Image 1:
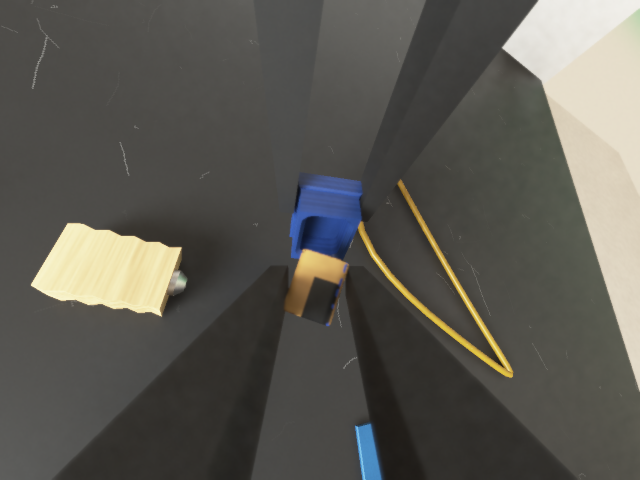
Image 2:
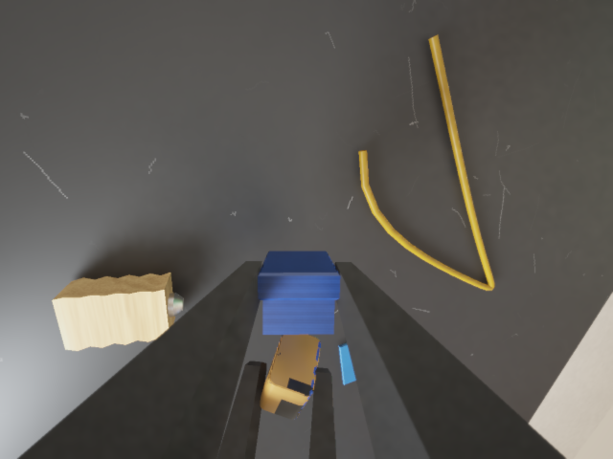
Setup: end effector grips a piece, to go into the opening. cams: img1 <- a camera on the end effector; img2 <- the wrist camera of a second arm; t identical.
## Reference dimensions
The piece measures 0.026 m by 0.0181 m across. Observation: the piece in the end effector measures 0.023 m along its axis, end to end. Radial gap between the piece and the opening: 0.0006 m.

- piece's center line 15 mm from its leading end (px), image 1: (314, 296)
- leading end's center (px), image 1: (326, 261)
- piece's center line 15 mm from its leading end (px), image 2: (289, 375)
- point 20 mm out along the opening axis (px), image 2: (297, 355)
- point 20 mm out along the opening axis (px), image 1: (323, 277)
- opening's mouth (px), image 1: (323, 240)
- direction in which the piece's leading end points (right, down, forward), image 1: [0.32, -0.92, 0.22]
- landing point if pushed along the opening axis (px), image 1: (326, 230)
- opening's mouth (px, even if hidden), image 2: (297, 313)
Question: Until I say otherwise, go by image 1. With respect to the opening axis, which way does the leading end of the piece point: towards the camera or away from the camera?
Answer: towards
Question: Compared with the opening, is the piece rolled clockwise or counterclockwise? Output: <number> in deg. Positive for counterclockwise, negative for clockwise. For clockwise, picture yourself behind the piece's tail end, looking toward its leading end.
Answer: 10
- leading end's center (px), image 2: (297, 358)
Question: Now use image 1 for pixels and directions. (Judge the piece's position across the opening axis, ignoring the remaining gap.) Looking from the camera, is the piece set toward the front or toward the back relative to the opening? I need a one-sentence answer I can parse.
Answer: It is set toward the front.
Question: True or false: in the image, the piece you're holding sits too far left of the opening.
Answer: False
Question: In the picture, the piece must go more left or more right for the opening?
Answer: More left
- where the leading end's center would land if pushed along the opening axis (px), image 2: (297, 321)
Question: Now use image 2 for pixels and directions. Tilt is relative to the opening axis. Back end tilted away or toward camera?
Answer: away
